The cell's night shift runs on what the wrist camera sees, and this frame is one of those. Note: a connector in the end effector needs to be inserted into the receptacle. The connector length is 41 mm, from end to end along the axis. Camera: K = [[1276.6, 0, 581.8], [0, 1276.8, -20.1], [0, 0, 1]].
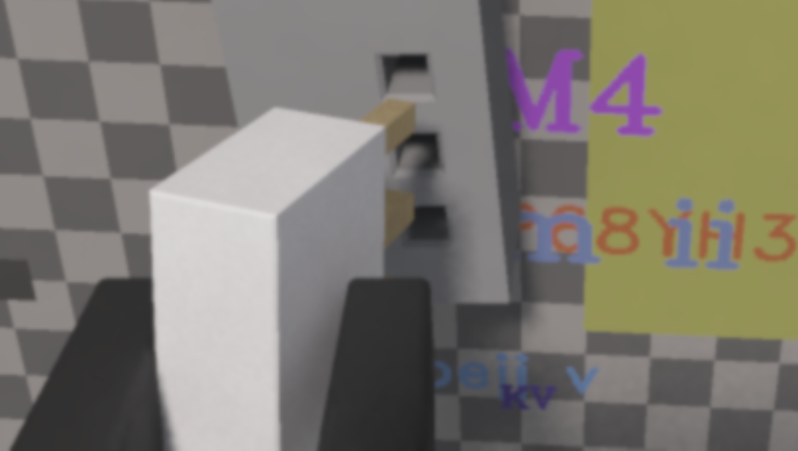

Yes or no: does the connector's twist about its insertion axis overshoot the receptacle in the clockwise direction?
Yes

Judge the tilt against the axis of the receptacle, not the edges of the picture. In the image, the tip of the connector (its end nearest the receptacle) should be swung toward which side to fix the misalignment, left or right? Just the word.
left

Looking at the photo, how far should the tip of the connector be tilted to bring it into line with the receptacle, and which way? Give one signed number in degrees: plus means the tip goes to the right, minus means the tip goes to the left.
-17°

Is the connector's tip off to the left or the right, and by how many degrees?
The right, 17°

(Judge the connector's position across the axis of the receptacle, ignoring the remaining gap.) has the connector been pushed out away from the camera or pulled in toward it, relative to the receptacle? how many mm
pulled in toward the camera, 0.8 mm

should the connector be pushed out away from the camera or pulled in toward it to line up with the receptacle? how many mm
pushed out away from the camera, 0.8 mm

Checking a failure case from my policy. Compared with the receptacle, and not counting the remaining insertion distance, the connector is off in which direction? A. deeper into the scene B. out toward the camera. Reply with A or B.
B

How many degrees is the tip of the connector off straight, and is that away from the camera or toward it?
8°, away from the camera

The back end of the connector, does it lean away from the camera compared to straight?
No

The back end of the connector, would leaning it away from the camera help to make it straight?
Yes
